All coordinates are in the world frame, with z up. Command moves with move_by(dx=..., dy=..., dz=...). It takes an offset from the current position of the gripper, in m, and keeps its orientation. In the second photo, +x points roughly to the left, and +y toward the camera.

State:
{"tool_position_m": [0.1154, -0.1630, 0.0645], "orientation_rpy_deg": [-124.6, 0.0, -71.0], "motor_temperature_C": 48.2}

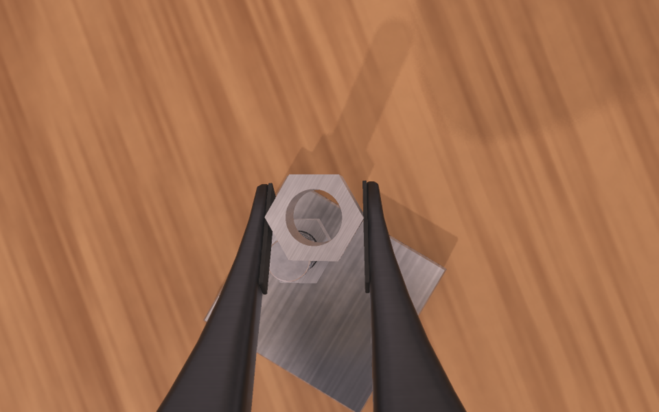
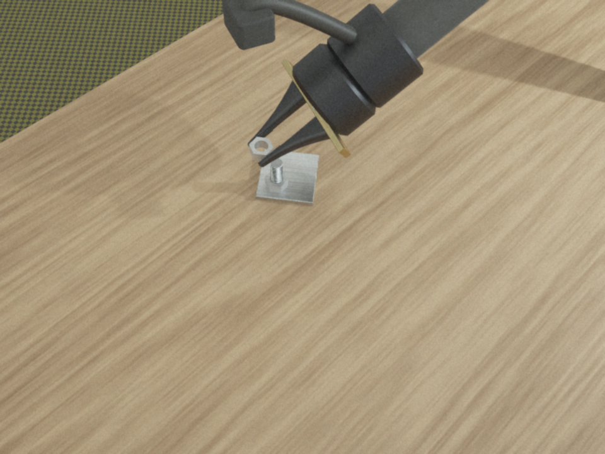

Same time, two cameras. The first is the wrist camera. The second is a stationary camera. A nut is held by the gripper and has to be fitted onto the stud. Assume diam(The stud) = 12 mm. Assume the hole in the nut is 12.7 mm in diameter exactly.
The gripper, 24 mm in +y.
move_by(dx=0.0000, dy=0.0240, dz=0.0000)

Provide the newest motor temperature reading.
48.2 C
